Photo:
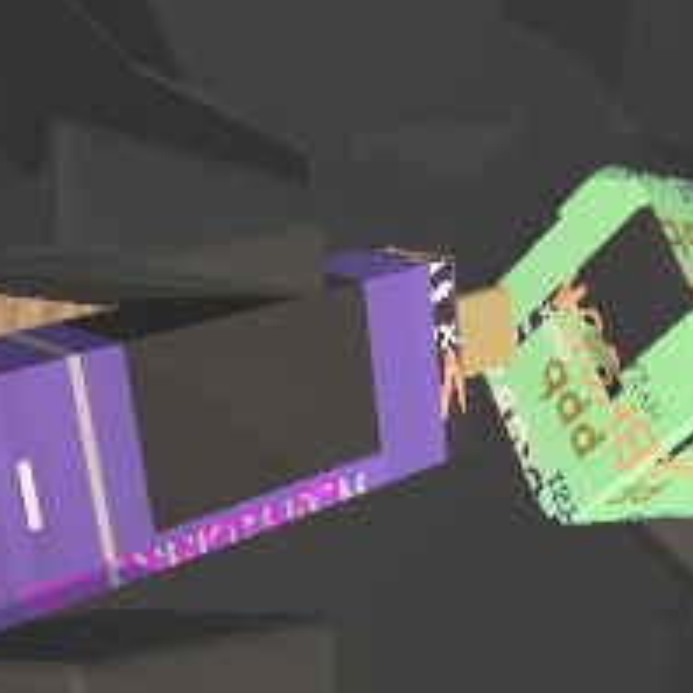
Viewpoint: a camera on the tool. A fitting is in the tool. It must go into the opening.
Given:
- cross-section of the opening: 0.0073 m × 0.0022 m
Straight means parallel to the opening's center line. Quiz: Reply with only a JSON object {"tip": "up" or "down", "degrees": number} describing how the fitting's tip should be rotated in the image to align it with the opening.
{"tip": "down", "degrees": 16}
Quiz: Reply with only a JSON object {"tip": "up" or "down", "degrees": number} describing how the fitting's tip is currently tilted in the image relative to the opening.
{"tip": "up", "degrees": 16}
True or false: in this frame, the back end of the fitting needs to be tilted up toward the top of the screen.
True
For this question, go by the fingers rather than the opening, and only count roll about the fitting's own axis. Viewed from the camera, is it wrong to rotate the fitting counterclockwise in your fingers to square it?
No
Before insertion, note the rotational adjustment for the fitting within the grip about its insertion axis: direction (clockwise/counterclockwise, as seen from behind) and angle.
Counterclockwise, 14°
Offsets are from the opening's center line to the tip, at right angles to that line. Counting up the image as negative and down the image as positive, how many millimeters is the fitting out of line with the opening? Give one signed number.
-2.6 mm
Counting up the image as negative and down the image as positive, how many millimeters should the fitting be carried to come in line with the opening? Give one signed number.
+2.6 mm
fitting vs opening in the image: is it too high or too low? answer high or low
high
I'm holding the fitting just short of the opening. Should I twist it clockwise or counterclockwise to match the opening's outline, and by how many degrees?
Counterclockwise, 44 degrees.
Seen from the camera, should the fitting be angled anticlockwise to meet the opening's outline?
Yes
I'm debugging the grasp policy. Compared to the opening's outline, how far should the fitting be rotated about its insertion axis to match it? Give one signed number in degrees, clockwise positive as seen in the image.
-44°
